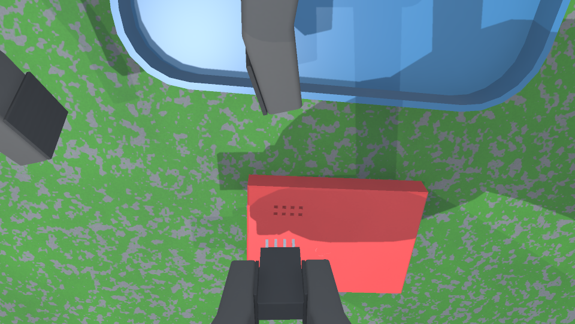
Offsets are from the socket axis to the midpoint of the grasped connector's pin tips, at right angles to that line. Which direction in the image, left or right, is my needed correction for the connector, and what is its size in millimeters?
Right, 3.6 mm
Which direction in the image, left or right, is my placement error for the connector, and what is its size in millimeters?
Left, 3.6 mm
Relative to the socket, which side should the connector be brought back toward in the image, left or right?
Right
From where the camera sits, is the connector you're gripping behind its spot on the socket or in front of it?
Behind
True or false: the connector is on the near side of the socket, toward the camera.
False
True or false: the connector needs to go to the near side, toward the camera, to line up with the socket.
True
